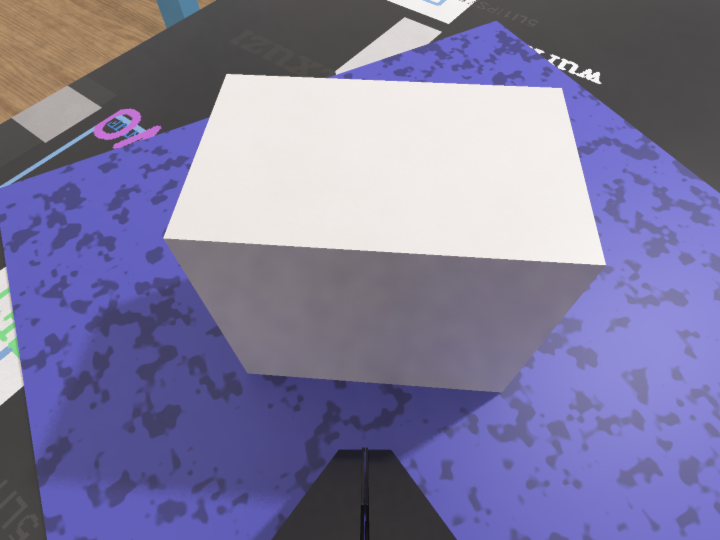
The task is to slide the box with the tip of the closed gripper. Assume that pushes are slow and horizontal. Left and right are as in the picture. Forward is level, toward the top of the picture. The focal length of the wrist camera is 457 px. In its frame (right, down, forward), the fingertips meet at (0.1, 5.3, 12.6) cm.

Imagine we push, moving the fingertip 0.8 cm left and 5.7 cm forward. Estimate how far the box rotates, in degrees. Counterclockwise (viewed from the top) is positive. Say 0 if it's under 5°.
-21

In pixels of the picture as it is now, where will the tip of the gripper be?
(340, 282)

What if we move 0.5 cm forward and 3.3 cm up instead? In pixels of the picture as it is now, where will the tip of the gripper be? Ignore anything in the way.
(365, 410)

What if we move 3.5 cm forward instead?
(364, 343)

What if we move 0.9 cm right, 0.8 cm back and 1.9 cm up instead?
(404, 481)

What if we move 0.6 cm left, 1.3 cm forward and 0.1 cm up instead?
(345, 413)
